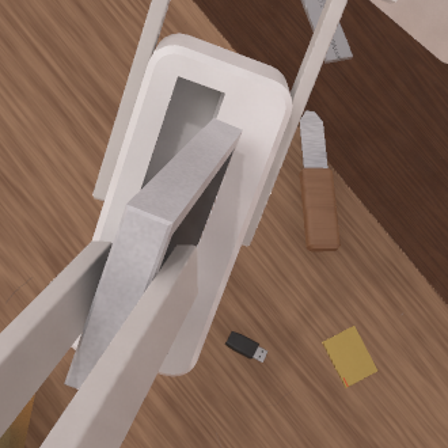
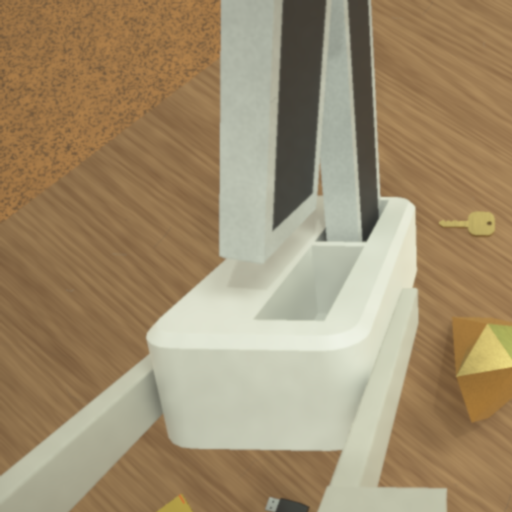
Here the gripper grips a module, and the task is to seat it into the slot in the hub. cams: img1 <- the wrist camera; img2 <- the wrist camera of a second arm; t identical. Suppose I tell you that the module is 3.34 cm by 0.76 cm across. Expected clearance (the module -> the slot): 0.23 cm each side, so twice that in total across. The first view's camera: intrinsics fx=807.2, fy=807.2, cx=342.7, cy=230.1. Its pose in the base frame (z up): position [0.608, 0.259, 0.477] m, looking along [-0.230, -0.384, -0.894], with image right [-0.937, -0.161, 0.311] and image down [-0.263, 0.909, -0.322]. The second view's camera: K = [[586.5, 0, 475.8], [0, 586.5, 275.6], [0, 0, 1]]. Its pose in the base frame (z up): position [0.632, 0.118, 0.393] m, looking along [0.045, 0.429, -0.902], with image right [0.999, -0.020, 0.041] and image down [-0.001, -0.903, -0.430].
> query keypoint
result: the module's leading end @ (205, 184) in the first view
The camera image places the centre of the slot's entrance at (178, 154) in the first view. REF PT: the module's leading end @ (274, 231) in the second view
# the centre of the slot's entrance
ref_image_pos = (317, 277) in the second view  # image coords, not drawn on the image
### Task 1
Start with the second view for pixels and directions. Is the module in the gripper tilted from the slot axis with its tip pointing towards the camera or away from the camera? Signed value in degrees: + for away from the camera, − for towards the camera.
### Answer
4

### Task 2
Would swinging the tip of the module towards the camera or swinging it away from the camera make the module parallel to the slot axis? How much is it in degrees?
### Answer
towards, 4°

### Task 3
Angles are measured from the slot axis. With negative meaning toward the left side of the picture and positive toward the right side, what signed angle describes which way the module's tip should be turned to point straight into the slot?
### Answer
+9°

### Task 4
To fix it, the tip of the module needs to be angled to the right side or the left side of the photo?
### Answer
It needs to be angled to the right side.

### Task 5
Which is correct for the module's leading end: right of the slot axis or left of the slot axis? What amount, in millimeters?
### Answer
left, 7.2 mm

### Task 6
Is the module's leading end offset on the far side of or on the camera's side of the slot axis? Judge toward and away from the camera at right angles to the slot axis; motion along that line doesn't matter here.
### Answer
far side

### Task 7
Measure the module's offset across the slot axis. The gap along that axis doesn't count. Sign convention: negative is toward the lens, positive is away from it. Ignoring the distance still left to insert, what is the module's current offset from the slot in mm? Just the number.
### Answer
5.2

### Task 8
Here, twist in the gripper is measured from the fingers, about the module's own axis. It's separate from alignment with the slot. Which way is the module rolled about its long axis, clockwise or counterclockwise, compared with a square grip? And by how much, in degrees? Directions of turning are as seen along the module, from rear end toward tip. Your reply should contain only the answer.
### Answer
clockwise, 20°
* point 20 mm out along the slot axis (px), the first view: (172, 178)
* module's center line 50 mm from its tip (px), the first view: (157, 251)
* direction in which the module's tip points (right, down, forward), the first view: [0.02, -0.31, 0.95]
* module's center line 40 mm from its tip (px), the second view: (283, 14)
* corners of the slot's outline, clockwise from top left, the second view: (311, 245), (364, 246), (324, 321), (252, 319)
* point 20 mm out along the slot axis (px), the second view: (307, 178)
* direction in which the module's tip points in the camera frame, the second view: [-0.18, 0.90, 0.39]
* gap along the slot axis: 8.7 mm
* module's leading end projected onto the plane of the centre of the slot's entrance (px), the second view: (278, 271)
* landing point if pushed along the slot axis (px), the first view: (206, 174)

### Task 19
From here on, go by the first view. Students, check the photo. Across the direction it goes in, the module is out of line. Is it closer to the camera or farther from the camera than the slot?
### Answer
Farther
